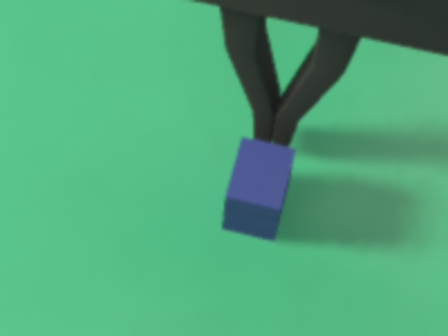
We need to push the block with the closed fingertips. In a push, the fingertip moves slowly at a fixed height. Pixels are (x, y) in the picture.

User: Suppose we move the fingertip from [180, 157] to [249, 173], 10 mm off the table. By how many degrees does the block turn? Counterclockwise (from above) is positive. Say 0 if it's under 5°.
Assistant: -24
